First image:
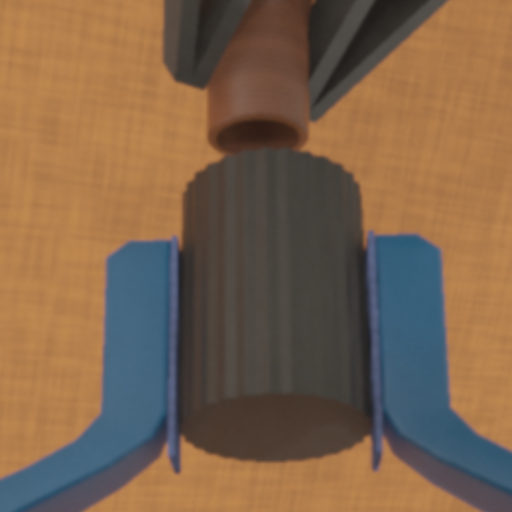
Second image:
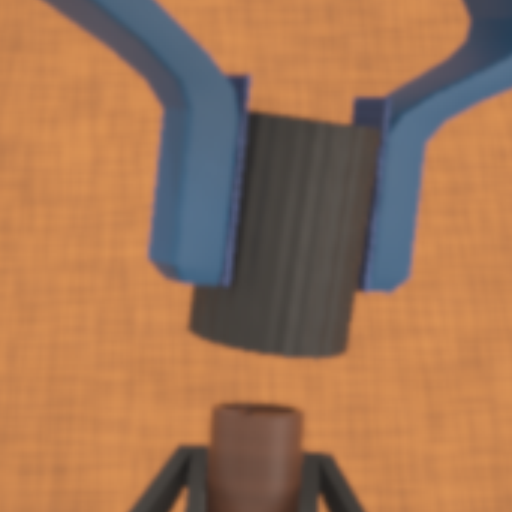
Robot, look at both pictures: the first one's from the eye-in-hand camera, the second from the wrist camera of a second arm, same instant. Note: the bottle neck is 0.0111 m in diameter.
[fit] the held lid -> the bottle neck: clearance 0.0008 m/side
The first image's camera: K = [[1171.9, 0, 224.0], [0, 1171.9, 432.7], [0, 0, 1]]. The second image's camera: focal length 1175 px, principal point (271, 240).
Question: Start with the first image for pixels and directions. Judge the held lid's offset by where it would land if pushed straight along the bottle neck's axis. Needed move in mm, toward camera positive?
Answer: -3.1 mm
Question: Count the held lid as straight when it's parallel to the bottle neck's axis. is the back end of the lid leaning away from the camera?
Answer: no
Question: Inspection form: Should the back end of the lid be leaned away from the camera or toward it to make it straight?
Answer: The back end should be leaned 9° away from the camera.
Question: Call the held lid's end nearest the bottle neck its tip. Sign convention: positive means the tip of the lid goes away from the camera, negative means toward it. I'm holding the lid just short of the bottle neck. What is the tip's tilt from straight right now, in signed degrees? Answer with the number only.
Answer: 9
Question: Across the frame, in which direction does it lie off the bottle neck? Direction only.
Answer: right
